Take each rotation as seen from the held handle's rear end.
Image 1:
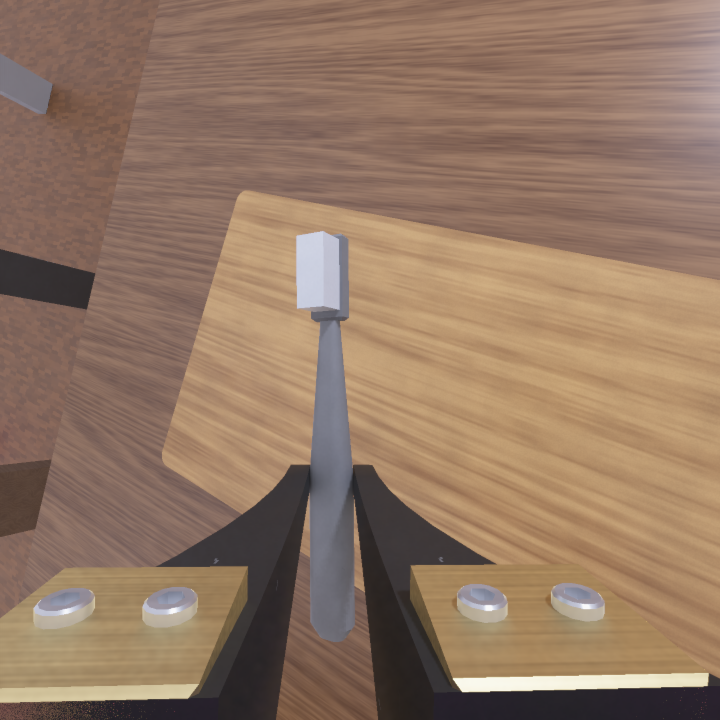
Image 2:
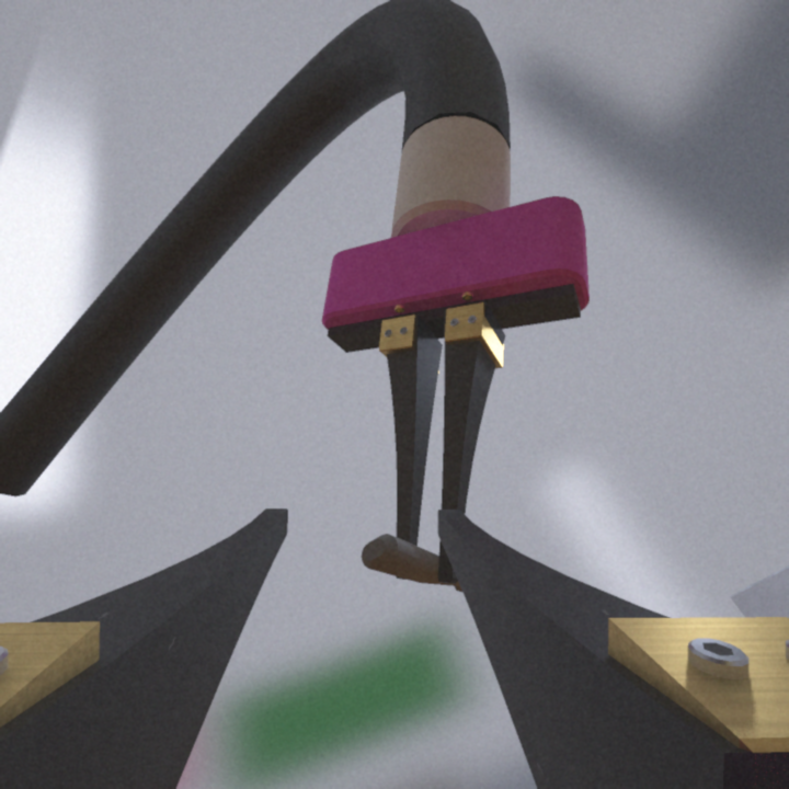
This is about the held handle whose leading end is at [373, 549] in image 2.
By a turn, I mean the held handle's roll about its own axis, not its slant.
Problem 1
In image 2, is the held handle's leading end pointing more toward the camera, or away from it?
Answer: Toward
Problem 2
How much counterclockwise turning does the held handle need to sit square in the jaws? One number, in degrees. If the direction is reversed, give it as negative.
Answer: 30.2
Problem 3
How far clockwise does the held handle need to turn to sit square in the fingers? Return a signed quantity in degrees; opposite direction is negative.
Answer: -30.2
